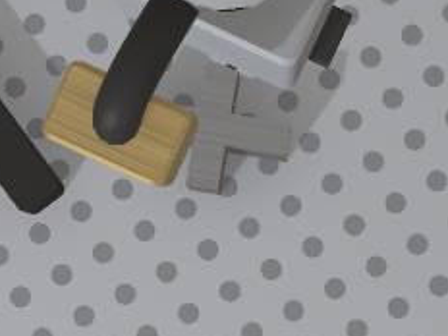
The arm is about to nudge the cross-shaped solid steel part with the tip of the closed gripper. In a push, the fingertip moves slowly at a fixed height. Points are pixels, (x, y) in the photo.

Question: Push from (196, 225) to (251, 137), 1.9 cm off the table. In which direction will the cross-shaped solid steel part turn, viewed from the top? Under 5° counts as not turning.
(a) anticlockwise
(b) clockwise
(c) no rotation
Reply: a
